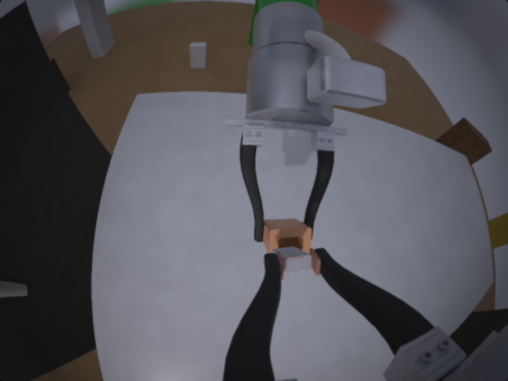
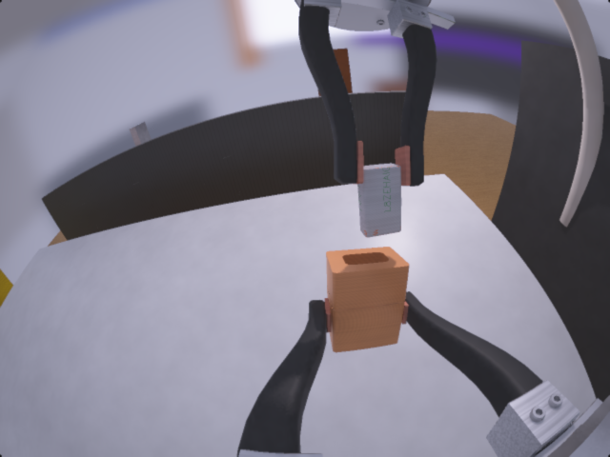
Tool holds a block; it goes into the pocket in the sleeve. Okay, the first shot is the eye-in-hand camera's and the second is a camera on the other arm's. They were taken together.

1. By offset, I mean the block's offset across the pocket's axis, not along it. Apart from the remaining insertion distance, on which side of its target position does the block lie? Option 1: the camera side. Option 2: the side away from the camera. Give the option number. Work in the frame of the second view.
2
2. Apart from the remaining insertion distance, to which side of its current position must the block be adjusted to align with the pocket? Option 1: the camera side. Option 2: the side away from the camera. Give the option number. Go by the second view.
1
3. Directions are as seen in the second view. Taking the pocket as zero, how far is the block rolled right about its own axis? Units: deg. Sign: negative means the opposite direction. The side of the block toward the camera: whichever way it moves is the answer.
2
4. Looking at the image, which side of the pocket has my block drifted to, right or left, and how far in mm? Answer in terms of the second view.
Right, 6.6 mm
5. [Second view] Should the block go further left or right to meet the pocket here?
left
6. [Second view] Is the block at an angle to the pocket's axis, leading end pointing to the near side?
No
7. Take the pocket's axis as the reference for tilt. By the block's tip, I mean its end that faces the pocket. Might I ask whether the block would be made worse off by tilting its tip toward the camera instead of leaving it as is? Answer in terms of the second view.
No
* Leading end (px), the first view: [284, 254]
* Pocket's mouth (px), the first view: [291, 244]
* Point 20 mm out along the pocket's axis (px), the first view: [298, 253]
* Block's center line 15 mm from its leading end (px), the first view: [290, 258]
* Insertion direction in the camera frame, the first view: [-0.06, -0.03, 1.00]
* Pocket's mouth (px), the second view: [365, 258]
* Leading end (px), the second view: [380, 230]
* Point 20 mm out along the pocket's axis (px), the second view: [366, 214]
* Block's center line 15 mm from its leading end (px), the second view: [379, 199]
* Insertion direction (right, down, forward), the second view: [0.06, 0.97, 0.25]
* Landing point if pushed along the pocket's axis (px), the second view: [379, 254]
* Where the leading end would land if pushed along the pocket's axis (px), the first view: [281, 249]
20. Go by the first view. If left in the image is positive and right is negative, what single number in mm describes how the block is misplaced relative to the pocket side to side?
+8.0 mm
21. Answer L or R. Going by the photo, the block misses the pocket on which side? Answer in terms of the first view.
L
